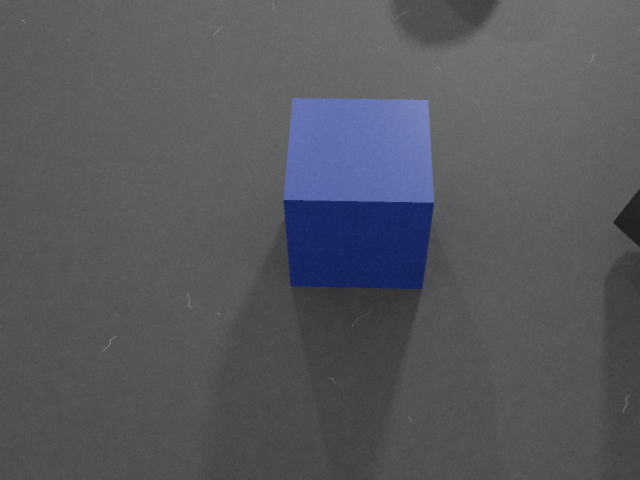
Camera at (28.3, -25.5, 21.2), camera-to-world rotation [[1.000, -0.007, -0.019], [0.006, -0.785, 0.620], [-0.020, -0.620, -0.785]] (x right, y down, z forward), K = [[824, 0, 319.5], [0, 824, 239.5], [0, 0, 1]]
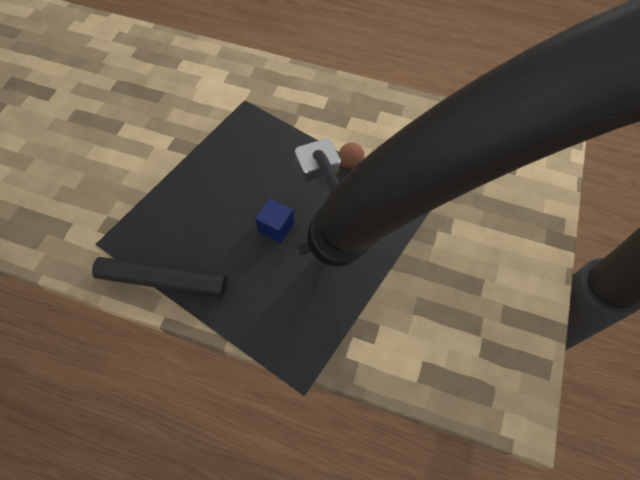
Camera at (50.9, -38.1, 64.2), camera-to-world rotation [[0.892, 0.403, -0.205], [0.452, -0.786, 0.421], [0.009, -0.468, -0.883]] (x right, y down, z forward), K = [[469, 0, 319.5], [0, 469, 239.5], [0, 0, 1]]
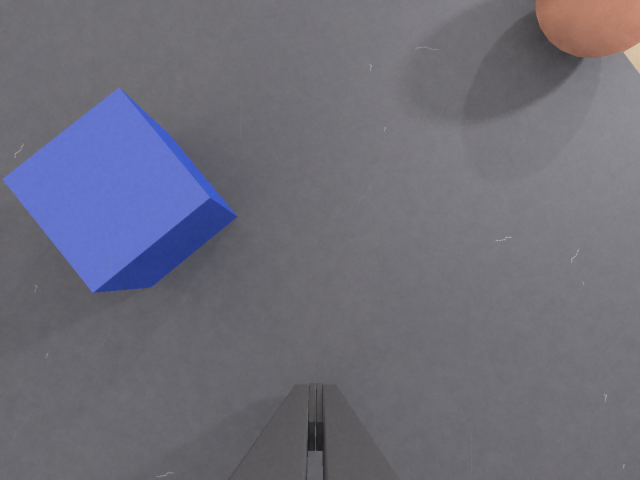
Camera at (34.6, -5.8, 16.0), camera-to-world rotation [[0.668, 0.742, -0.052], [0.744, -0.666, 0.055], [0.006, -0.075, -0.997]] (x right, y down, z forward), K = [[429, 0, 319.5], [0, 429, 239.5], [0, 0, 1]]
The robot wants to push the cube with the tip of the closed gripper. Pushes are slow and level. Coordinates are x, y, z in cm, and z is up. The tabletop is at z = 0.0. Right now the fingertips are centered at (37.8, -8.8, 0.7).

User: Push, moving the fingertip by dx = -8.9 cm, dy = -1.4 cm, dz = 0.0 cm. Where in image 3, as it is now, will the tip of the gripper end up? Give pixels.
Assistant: (120, 234)

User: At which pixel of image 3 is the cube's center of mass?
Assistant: (137, 200)

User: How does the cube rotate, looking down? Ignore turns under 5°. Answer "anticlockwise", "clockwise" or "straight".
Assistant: clockwise
